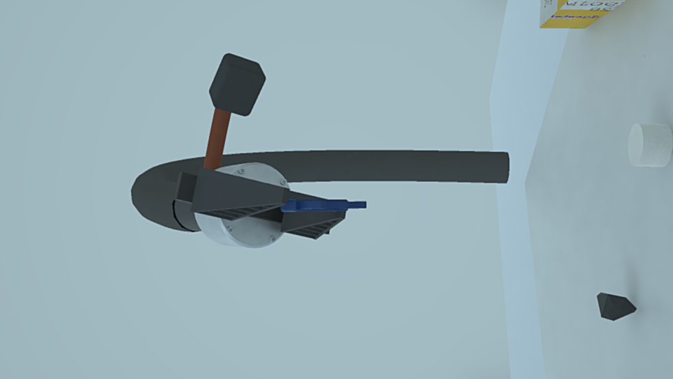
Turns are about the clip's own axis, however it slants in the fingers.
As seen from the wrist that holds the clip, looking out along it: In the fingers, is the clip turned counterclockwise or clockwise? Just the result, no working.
Clockwise
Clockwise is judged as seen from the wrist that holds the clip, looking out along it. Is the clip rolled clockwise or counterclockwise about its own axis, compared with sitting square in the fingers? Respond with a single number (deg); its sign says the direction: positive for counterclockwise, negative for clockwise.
-12
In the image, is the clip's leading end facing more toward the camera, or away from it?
Toward
